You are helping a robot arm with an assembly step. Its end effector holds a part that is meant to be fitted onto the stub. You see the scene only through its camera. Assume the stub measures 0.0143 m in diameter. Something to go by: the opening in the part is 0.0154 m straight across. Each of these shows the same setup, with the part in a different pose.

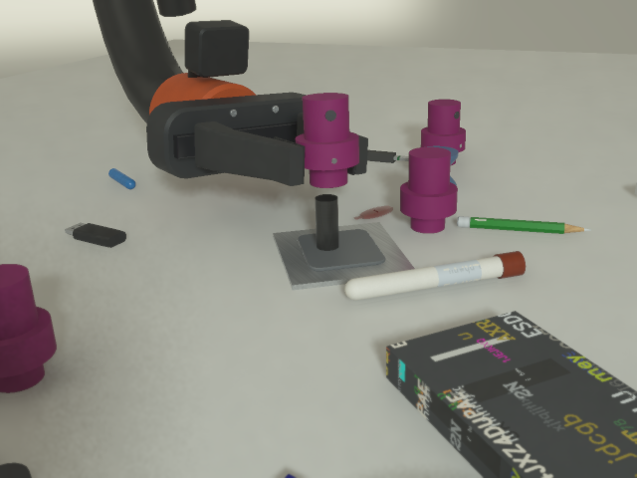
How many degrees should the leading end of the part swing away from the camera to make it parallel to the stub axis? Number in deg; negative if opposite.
2.4

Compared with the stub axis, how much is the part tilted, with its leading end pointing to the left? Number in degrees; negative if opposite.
-0.6

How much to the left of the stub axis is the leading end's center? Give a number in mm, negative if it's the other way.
-1.8

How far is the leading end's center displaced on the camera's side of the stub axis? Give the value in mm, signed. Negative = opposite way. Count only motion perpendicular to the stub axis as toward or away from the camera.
-3.0

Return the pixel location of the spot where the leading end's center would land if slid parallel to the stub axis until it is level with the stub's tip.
(329, 196)

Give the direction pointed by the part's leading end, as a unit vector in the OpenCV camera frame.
[0.04, 0.94, 0.35]

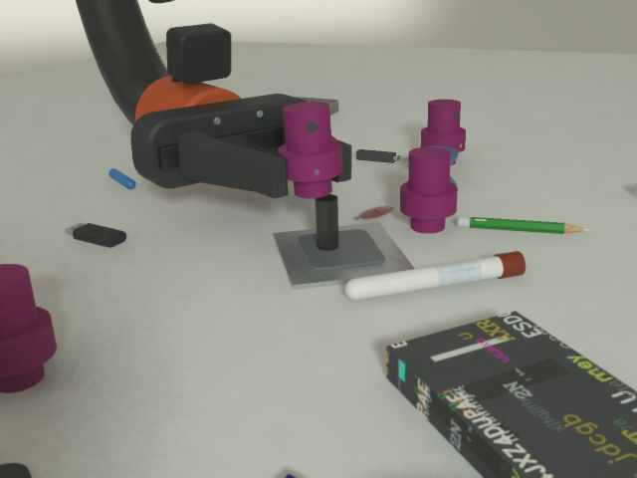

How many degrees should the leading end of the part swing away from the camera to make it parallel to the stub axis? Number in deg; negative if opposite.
-0.1

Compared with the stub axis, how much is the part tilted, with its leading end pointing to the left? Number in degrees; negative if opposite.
-2.7

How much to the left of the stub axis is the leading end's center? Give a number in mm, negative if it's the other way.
7.8

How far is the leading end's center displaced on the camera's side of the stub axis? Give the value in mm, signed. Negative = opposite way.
-1.3

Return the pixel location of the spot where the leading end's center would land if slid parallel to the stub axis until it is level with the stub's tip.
(313, 197)

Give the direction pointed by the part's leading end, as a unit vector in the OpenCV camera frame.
[0.08, 0.92, 0.39]

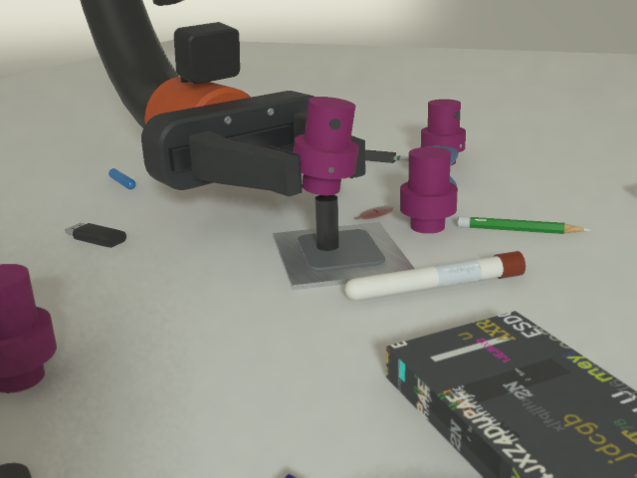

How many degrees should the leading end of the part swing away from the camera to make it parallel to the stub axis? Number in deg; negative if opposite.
-1.4

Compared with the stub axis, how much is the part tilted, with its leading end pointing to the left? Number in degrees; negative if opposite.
9.0

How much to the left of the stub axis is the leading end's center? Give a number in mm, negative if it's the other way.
3.3

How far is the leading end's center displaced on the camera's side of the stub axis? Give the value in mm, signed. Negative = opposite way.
3.7

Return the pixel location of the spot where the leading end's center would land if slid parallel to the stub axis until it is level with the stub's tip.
(321, 200)

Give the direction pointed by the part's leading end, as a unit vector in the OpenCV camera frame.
[-0.13, 0.91, 0.40]

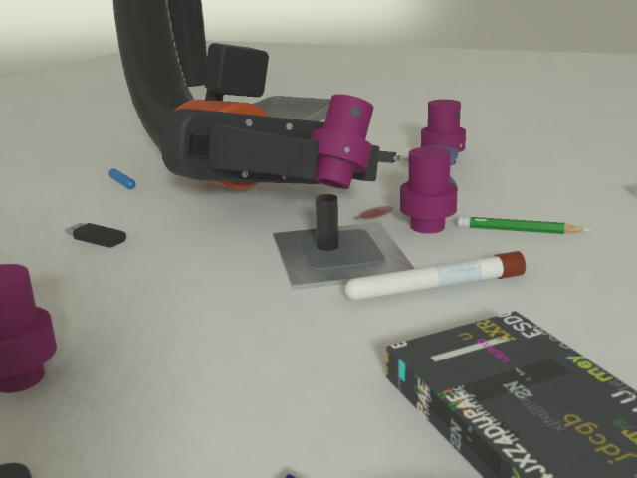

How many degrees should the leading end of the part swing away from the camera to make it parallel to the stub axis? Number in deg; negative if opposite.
29.0

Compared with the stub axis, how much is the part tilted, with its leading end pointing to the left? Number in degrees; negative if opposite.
16.3

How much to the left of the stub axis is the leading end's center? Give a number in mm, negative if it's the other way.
-3.2

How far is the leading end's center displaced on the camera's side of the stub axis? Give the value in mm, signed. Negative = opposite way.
-4.6

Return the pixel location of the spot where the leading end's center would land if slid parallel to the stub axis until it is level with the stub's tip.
(331, 195)

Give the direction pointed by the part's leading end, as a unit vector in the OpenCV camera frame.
[-0.26, 0.96, -0.10]

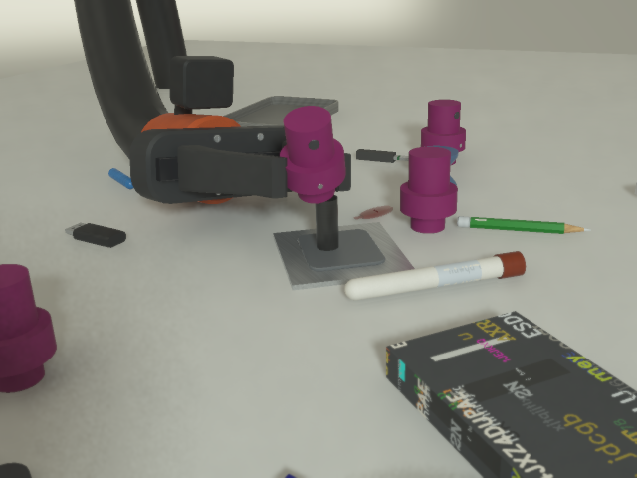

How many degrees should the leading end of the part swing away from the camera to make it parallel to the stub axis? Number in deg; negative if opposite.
-20.0

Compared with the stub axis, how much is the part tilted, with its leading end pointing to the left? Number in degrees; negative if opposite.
-3.9

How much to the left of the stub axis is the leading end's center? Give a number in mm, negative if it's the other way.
6.0

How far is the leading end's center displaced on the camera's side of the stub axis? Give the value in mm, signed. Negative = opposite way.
-0.4

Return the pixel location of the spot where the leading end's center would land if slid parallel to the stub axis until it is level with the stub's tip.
(316, 198)

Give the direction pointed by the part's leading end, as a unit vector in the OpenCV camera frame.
[0.09, 0.73, 0.67]

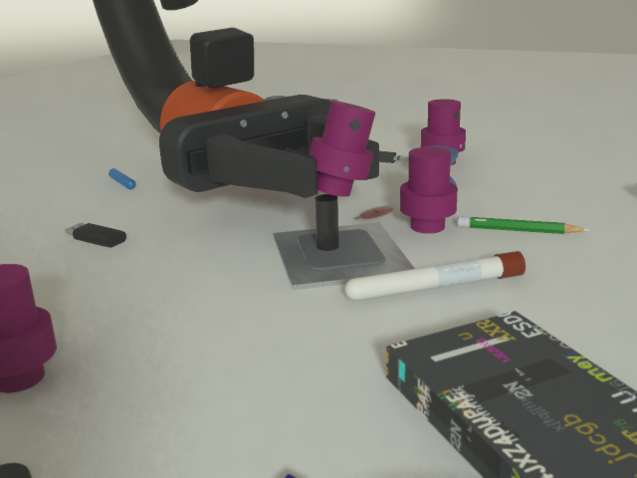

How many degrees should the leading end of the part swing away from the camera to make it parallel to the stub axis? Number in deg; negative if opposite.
6.4

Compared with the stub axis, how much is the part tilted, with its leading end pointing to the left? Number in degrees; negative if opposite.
15.9

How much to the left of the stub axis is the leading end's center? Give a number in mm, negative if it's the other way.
-3.4

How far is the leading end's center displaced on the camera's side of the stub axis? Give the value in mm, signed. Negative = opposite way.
-2.9

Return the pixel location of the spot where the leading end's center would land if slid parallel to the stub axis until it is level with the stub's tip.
(331, 196)

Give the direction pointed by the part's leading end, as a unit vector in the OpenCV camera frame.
[-0.24, 0.93, 0.27]

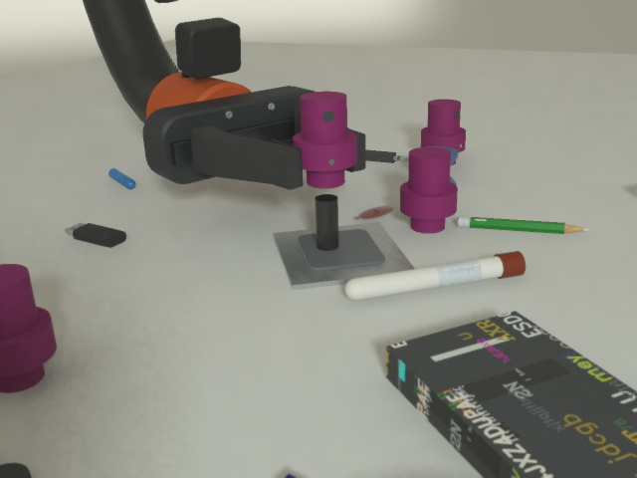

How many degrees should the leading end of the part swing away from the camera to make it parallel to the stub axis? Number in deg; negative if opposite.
0.0

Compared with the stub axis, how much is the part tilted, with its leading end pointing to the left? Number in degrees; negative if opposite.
0.0

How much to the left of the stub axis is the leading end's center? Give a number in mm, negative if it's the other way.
0.0

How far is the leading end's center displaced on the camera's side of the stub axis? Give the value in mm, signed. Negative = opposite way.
0.0

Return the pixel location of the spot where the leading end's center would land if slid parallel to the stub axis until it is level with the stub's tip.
(326, 197)

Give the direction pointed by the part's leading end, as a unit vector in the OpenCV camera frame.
[0.03, 0.92, 0.38]

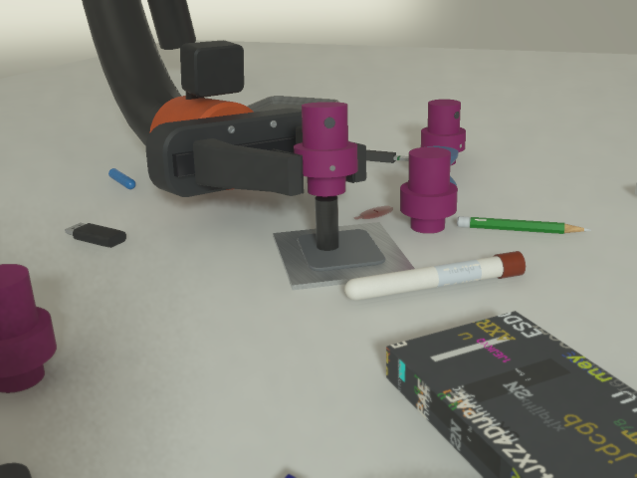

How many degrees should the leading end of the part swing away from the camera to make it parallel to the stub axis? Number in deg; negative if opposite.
5.5

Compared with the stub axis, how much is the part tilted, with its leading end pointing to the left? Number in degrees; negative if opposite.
0.3

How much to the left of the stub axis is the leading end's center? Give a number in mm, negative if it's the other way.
-0.3

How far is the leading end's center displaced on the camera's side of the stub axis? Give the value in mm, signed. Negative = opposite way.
0.5

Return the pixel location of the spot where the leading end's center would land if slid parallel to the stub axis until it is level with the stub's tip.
(326, 198)

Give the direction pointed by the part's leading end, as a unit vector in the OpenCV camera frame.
[0.03, 0.96, 0.29]
